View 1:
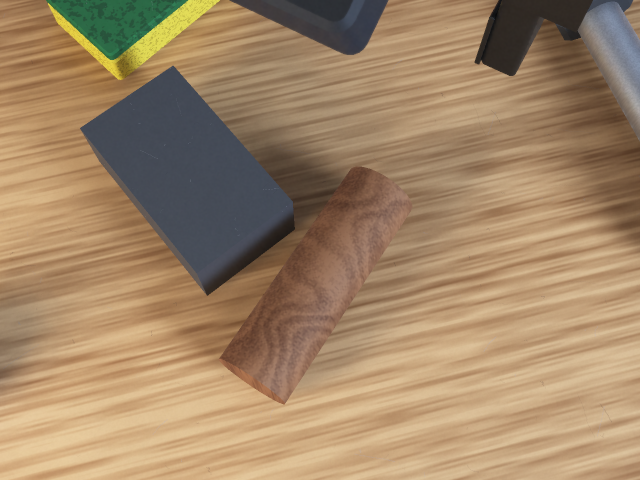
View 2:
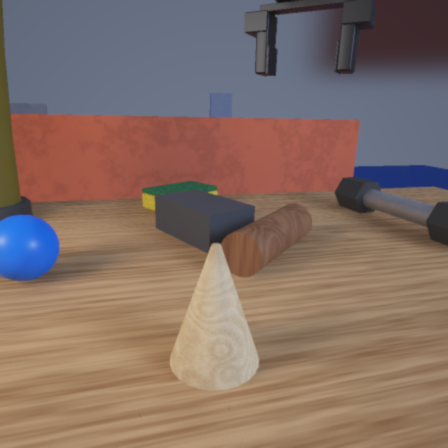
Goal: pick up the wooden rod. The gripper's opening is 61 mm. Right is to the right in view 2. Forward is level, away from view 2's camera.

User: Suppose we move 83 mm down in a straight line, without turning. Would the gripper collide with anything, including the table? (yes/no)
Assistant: no
